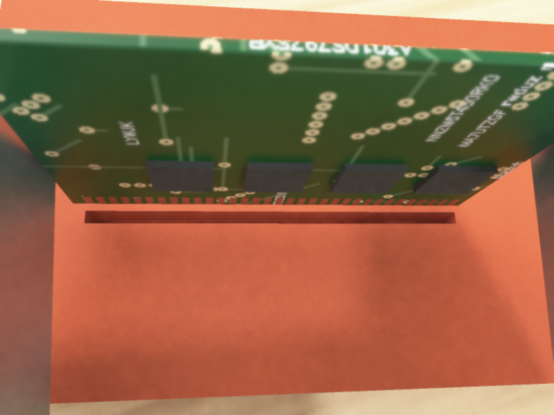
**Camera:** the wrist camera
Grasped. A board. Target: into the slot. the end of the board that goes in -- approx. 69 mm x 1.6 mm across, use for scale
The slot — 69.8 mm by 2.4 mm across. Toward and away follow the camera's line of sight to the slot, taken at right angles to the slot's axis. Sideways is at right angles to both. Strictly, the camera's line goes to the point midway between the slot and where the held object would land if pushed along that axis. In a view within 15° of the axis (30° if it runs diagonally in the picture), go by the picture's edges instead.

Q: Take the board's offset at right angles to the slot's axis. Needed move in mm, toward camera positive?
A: 1 mm
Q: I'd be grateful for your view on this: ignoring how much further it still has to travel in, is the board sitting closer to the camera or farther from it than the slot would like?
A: farther
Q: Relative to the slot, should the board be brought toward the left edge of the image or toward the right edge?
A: It should be brought toward the right edge.
